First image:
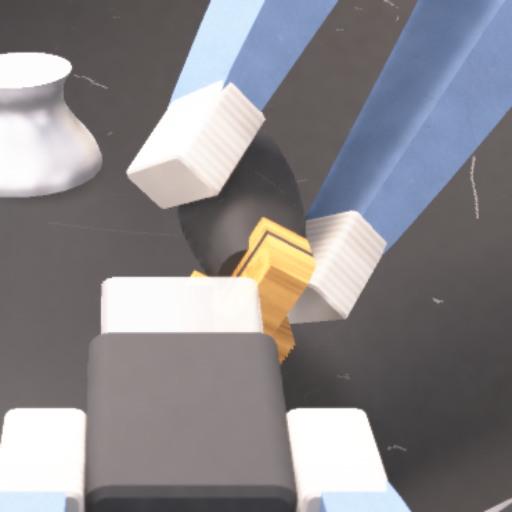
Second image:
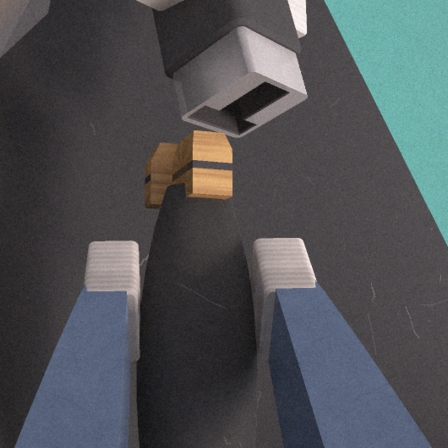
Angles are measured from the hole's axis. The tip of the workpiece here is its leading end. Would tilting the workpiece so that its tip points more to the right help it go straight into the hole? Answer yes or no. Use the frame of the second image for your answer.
no
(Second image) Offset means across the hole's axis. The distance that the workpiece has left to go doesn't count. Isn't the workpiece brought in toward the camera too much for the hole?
Yes
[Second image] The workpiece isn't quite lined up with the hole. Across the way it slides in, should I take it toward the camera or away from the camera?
away
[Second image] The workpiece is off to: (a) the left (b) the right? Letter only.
a
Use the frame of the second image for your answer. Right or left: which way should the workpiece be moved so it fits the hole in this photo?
right
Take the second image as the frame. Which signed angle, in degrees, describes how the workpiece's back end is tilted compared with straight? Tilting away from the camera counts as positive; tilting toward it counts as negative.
+9°
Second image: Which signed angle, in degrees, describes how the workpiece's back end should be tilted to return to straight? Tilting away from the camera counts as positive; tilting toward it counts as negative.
-9°
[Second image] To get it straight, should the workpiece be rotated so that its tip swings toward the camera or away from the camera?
Away from the camera
